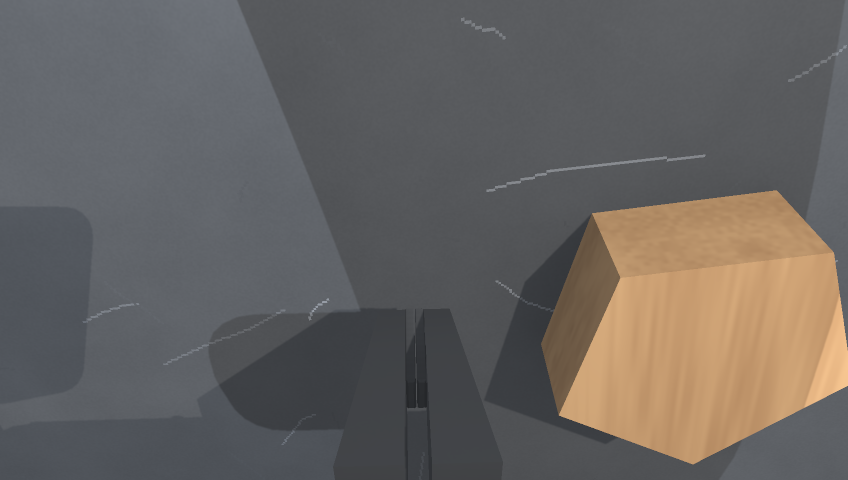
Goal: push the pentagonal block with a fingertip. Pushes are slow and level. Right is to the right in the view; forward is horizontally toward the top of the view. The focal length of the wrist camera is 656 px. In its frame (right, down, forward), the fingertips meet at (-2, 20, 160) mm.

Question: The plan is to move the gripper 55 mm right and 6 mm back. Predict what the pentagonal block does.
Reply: It slides along with almost no turn.

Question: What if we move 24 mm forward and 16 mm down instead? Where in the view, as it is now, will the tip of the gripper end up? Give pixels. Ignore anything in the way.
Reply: (412, 202)
